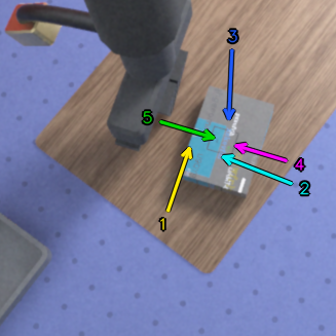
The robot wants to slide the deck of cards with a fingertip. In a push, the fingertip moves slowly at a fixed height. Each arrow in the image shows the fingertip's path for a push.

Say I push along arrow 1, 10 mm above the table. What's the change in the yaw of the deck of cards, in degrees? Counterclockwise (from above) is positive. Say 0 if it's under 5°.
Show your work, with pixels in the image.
The push goes from (168, 210) to (189, 148).
In the image, it goes mostly up.
The center of mass is at (227, 141).
The push's line passes left of the center of mass.
Pushing up, left of the center of mass, turns it clockwise.
Answer: -18
